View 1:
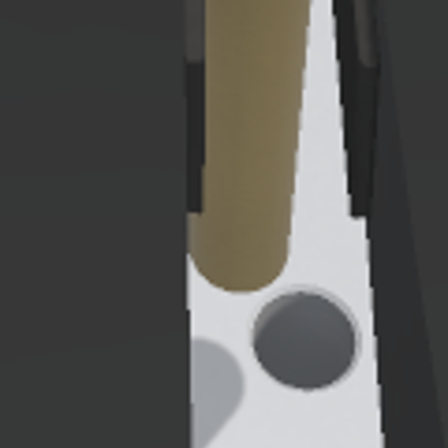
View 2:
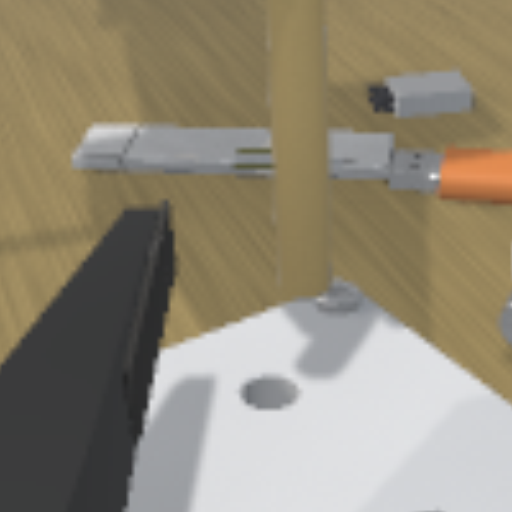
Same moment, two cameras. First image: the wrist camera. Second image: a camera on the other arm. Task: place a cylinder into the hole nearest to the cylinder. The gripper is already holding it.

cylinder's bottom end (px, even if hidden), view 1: (238, 249)
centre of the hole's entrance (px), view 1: (303, 337)
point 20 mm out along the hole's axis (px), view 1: (316, 215)
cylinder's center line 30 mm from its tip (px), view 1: (250, 31)
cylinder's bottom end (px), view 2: (304, 286)
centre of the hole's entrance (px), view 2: (270, 390)
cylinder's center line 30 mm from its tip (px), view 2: (297, 66)
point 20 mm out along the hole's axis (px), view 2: (264, 261)
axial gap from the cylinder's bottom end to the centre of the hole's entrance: 15 mm
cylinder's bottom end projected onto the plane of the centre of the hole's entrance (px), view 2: (307, 382)
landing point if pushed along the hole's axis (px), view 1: (233, 339)
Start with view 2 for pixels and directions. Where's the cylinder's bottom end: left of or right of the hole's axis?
right
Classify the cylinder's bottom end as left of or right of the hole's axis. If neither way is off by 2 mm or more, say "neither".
right
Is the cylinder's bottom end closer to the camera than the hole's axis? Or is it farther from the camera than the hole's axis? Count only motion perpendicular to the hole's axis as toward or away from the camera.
farther
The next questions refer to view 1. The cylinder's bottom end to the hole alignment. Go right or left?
right
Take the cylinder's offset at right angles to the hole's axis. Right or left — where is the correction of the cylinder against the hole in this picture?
Right
